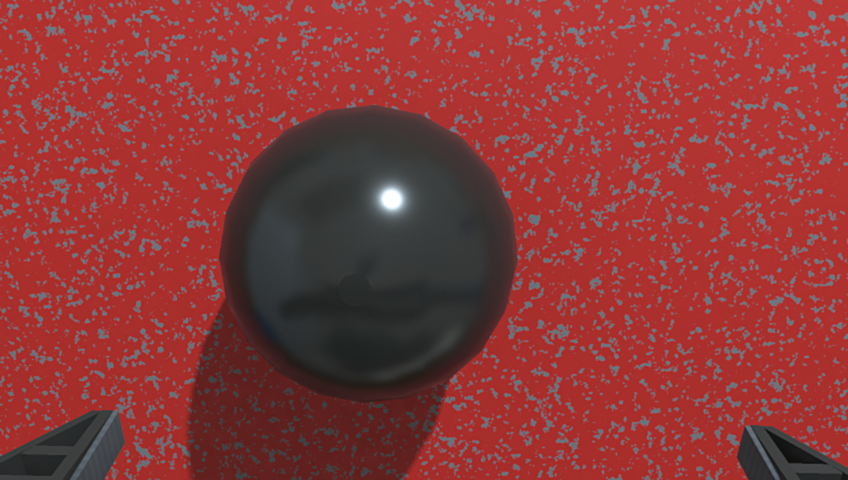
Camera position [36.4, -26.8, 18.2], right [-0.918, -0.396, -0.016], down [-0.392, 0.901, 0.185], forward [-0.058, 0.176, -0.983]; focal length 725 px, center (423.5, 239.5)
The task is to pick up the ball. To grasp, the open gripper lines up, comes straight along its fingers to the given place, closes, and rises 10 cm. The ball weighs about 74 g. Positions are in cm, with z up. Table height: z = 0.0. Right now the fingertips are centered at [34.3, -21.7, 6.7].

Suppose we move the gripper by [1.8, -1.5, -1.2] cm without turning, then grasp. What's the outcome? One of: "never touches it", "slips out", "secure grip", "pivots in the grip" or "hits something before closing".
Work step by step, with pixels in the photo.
Open fingertips: [82, 288] and [662, 300]
Their height above the table: 5.6 cm
Way in: clear.
The fingers overlap it by 0.6 cm from their tips.
They meet a corner or a slope.
That's too steep for friction to hold.
Answer: slips out

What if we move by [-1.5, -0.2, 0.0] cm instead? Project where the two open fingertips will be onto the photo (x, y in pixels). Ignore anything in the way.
[209, 448] and [825, 463]
